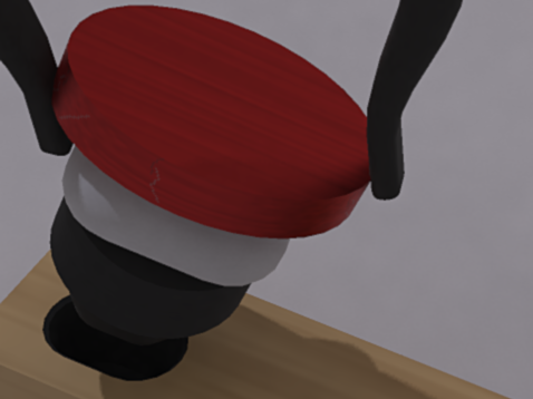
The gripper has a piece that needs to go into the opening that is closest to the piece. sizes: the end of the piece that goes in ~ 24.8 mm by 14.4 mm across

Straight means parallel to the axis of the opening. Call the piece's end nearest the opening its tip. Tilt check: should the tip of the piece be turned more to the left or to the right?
right
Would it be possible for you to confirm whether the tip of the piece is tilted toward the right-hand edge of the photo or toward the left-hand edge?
It is tilted toward the left-hand edge.
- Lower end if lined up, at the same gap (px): (114,322)
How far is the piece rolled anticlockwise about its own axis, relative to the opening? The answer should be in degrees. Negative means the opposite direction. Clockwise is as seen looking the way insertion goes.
15
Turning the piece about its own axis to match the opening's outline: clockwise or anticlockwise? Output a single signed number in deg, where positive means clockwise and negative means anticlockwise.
15
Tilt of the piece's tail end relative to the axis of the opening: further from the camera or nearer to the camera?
Nearer
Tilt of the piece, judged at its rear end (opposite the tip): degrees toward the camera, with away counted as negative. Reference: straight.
12°
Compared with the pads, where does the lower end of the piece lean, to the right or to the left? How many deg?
23° left
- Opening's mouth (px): (115,333)
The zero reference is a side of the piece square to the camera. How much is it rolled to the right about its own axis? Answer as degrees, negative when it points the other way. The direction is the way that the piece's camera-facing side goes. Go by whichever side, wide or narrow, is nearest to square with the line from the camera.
3
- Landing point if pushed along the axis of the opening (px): (122,325)
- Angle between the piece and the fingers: 23°
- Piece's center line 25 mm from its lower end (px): (155,246)
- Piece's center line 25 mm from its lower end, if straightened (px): (115,225)
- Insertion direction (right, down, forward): [-0.09, 0.75, 0.65]
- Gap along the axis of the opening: 0.34 cm
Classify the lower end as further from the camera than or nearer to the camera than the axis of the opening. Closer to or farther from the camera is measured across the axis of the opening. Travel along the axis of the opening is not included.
Further
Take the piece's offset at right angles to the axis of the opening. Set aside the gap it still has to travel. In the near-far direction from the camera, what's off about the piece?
It's too far from the camera.
